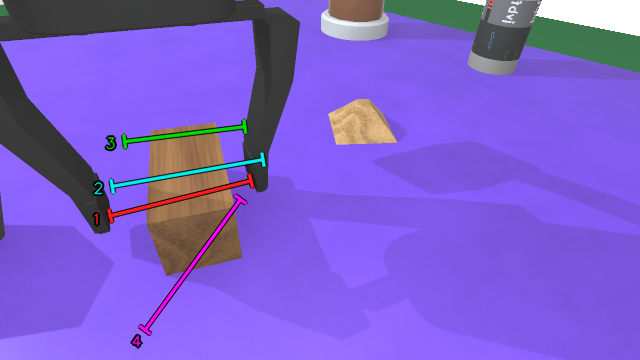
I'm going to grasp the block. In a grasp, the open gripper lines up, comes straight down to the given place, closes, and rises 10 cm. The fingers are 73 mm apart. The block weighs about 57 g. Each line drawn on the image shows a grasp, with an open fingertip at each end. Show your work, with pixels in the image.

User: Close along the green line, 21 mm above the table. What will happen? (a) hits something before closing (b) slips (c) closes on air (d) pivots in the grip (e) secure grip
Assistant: Open fingertips: [124, 141] and [244, 126]
Way in: clear.
Between the pads: nothing. They close 5 mm to the side of it.
Answer: c
